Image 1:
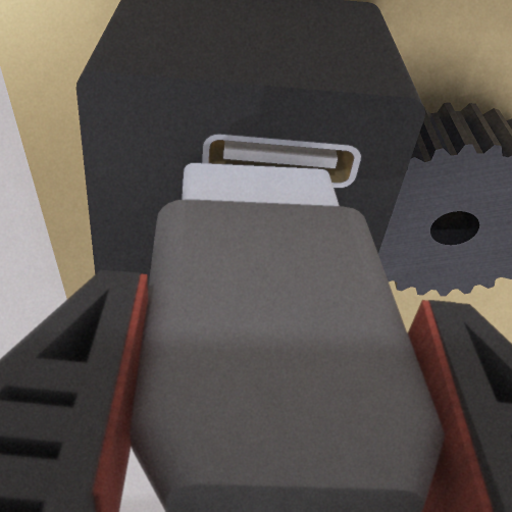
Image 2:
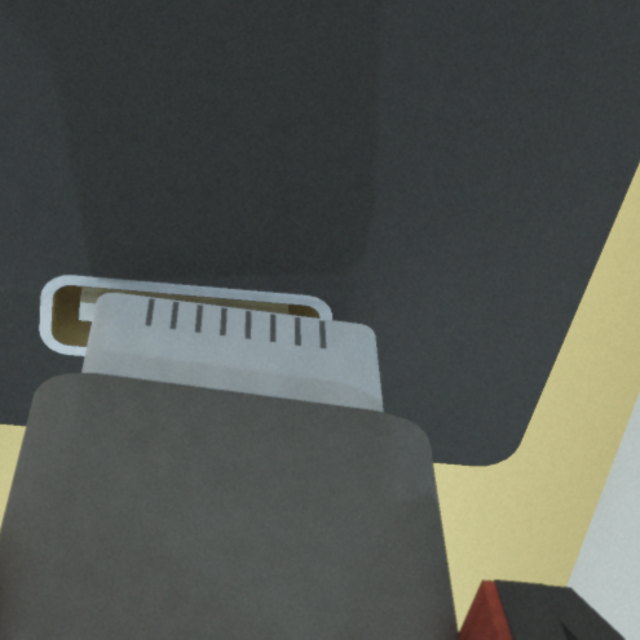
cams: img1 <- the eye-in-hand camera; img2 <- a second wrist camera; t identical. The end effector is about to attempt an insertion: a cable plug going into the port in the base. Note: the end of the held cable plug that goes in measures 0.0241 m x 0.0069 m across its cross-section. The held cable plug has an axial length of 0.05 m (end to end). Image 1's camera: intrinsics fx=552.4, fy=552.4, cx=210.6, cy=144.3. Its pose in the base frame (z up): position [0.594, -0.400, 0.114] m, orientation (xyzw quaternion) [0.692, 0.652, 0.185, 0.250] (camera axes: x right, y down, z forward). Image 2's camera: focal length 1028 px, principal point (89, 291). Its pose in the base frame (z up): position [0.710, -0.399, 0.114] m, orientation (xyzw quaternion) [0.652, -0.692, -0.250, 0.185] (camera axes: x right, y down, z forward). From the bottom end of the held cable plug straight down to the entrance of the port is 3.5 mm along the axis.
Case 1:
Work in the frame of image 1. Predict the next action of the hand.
Tilt the cable plug's tail end 4° left and 4° farther from the camera, pivoting on its leading end. Shift the cable plug 4.2 mm right and 1.5 mm closer to the camera. Then slide it straight in.
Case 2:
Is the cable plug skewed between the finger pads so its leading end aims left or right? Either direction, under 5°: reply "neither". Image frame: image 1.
neither
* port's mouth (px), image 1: (280, 161)
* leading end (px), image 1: (255, 182)
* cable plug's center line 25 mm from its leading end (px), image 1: (269, 296)
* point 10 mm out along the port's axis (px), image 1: (282, 201)
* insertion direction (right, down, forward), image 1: [0.07, -0.59, 0.81]
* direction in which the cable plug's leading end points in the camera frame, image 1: [0.00, -0.53, 0.85]
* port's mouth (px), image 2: (183, 325)
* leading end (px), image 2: (231, 335)
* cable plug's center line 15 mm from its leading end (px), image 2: (224, 466)
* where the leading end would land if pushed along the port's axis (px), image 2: (229, 311)
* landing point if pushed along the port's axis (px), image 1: (255, 169)
